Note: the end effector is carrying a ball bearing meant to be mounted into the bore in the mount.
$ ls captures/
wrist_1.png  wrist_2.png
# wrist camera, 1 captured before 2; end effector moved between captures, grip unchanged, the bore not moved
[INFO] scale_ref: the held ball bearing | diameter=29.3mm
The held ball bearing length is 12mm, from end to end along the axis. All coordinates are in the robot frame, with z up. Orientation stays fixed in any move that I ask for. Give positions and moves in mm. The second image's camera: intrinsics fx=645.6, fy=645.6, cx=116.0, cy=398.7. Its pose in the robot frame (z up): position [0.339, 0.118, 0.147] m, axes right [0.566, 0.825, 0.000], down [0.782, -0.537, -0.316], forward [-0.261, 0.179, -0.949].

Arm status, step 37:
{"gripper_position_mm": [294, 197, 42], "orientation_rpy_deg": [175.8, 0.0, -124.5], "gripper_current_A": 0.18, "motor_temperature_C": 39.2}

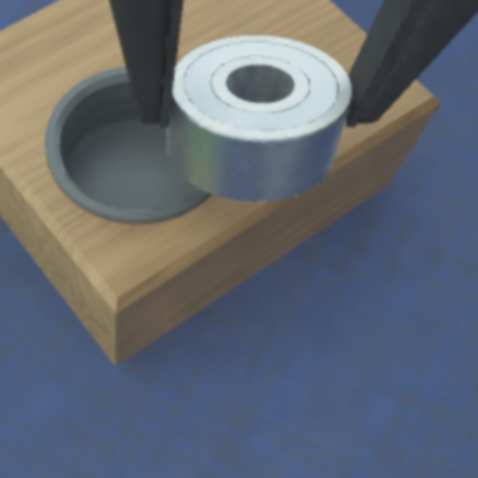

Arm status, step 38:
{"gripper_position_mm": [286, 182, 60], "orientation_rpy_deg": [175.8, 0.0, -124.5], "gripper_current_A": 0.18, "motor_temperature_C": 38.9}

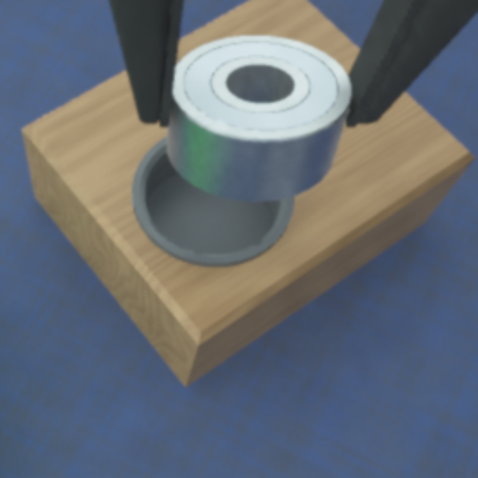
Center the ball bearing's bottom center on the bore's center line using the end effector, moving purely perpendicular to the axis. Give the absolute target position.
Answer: [278, 184, 60]

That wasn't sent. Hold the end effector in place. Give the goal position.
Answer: [286, 182, 60]

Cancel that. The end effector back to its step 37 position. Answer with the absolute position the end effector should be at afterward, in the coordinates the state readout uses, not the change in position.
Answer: [294, 197, 42]
